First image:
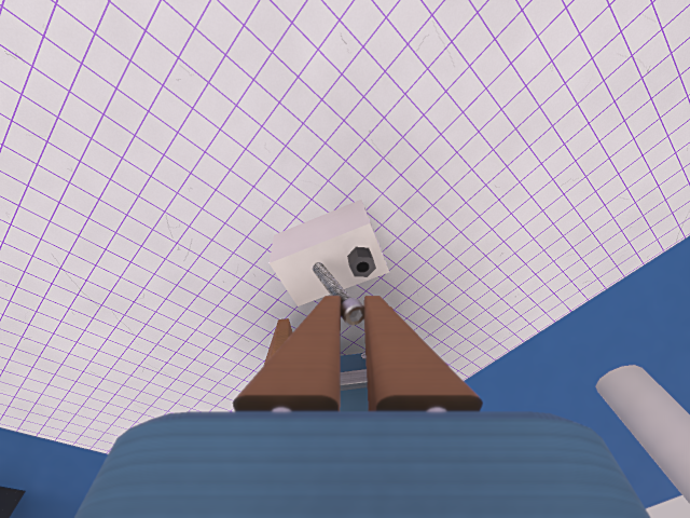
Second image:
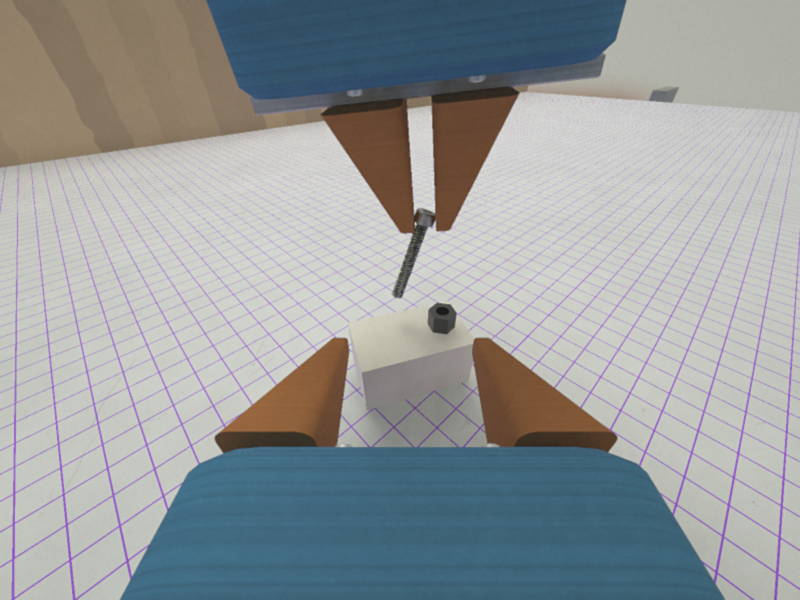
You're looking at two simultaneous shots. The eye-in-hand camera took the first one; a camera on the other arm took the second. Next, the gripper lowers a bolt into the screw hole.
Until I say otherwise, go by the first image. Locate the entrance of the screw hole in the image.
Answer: (362, 267)

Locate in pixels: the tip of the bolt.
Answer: (317, 267)

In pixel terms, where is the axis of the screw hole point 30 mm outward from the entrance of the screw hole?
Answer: (372, 307)

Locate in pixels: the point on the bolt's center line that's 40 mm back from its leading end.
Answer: (351, 310)

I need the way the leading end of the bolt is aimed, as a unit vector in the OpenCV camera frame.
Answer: [-0.39, -0.38, 0.84]

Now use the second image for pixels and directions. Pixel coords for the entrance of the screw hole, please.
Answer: (442, 311)

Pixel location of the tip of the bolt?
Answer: (396, 295)

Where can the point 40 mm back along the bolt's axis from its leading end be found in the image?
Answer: (423, 220)

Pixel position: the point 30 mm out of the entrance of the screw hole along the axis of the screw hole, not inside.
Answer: (447, 258)

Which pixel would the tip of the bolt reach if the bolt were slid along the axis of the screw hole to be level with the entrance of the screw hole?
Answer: (397, 303)

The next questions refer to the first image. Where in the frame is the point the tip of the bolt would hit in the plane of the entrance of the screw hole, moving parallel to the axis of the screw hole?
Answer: (317, 261)

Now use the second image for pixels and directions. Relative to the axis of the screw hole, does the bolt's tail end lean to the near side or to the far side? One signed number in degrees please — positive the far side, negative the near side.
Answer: 8.9

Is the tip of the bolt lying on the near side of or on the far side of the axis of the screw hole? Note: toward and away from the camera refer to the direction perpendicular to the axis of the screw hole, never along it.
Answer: far side

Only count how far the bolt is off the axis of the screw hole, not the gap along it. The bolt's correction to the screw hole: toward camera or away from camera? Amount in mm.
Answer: Toward camera, 4.8 mm.

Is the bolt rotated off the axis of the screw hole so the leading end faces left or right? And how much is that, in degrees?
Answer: left, 17.4 deg
